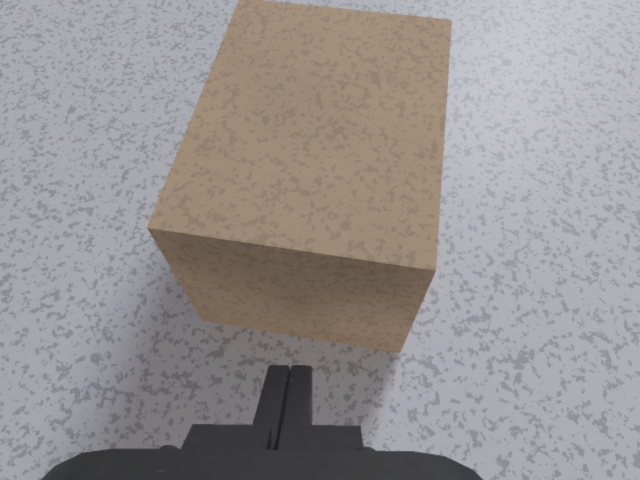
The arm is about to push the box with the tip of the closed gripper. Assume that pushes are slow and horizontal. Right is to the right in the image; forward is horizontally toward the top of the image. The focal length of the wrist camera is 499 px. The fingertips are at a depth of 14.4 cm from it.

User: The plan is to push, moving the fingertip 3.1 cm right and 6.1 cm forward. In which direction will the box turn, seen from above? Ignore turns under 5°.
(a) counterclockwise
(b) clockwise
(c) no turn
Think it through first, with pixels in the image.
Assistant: The push goes from (290, 393) to (385, 215).
In the image, it goes mostly up.
The center of mass is at (320, 177). Projected to the push's height, it's at (320, 145).
The push's line passes right of the center of mass.
Pushing up, right of the center of mass, turns it counterclockwise.
Answer: a

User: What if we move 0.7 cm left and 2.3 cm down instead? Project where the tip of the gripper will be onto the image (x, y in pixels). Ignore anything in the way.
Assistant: (272, 409)

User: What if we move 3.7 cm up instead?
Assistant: (280, 355)

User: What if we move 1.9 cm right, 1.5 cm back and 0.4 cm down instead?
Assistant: (358, 451)

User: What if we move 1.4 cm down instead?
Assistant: (293, 403)

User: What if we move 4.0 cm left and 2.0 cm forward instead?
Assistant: (161, 326)
